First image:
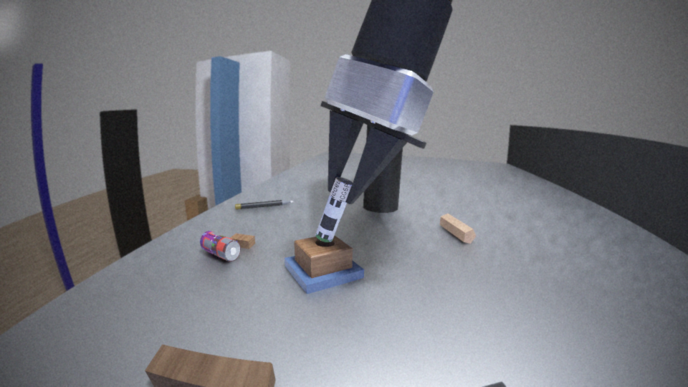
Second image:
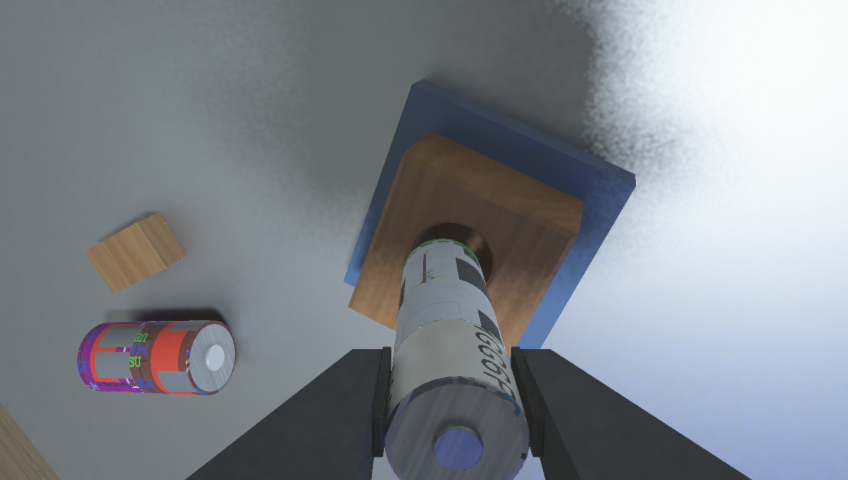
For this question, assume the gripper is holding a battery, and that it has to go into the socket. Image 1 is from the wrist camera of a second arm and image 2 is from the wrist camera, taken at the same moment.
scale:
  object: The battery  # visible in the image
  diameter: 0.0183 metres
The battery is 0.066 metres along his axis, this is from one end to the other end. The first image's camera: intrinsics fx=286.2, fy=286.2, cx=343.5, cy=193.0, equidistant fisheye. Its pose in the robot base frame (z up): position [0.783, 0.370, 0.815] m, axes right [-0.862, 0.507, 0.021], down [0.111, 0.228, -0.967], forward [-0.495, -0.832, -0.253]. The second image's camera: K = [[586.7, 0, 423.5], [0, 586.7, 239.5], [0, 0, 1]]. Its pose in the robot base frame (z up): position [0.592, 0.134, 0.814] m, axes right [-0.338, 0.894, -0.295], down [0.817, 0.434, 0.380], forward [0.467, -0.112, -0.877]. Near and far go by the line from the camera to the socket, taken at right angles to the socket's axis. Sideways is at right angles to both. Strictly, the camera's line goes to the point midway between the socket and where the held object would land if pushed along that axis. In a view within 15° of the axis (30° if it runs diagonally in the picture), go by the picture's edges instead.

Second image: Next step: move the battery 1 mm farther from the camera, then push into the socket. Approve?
No. That move goes the wrong way. Swing the battery's tail end 11.2 deg left and 15.4 deg farther from the camera, pivoting on its tip. Shift the battery 1 mm closer to the camera. Then push it straight in.
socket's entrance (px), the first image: [325, 242]
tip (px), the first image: [323, 237]
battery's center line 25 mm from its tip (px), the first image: [331, 216]
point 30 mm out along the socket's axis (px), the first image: [325, 215]
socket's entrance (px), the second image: [452, 261]
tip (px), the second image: [441, 276]
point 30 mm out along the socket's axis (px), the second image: [413, 325]
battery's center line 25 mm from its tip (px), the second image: [445, 318]
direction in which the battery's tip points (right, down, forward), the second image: [0.00, -0.26, 0.96]
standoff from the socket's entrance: 6 mm
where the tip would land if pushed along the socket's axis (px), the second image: [448, 265]
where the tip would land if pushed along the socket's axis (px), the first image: [323, 242]
